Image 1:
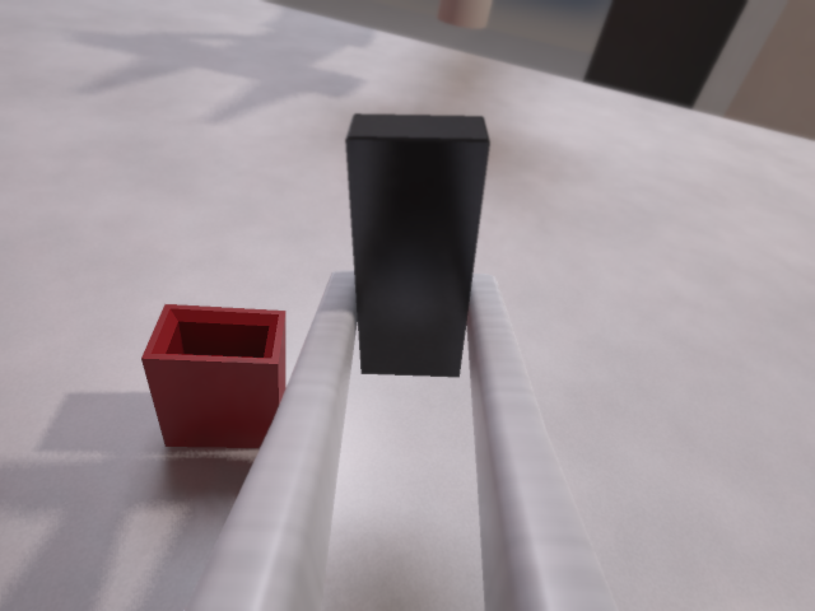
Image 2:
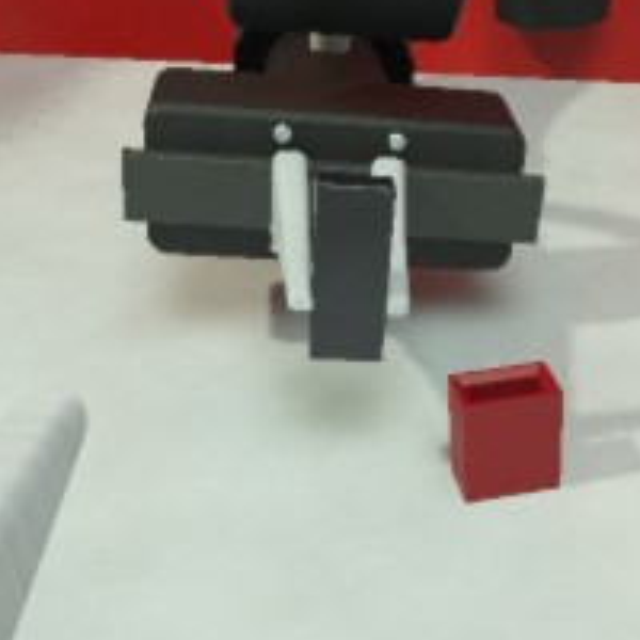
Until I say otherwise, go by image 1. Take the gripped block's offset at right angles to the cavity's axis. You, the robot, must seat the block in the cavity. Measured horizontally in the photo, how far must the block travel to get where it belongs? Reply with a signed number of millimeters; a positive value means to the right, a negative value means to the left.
-39.7 mm
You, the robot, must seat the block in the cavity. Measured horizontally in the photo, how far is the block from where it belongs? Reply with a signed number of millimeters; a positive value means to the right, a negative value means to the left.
+39.7 mm
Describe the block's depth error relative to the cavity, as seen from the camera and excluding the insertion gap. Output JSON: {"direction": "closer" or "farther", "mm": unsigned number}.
{"direction": "closer", "mm": 14.5}
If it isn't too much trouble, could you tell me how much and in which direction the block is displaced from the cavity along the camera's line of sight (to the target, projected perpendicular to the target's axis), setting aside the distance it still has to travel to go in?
14.5 mm toward the camera
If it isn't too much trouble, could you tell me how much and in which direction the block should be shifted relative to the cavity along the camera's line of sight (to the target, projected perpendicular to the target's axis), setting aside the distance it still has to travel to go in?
14.5 mm away from the camera
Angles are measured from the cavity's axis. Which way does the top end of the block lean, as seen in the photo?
Left
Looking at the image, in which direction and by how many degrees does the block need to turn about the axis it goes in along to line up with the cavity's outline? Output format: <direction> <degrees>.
counterclockwise 7
